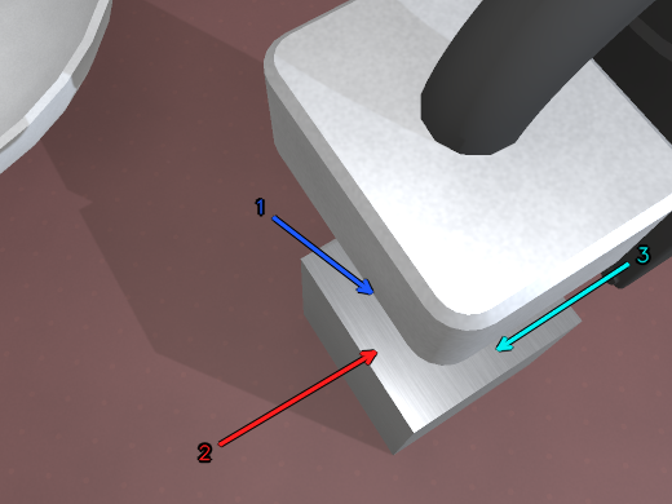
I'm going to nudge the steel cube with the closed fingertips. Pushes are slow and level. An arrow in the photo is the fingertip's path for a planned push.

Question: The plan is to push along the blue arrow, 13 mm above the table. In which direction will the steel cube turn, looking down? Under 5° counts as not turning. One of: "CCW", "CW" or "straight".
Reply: straight
